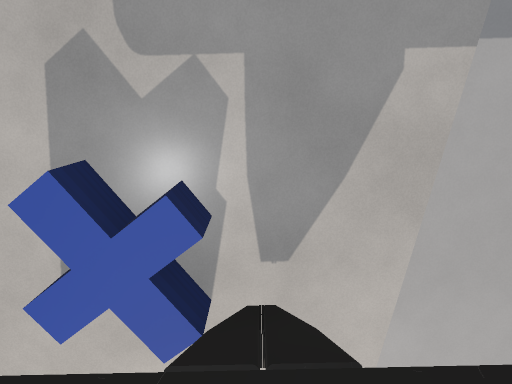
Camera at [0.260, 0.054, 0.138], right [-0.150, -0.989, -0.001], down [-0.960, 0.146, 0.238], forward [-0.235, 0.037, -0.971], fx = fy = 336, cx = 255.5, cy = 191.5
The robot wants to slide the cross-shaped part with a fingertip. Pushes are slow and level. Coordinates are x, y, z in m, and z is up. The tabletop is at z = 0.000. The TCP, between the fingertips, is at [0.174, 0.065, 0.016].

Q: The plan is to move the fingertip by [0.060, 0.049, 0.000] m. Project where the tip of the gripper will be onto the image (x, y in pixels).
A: [111, 202]

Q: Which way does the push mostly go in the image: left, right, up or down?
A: left

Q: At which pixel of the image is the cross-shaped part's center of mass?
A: [123, 259]

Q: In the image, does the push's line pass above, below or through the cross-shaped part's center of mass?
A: Above it

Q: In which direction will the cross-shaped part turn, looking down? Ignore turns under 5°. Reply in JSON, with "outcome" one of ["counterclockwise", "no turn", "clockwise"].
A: {"outcome": "counterclockwise"}
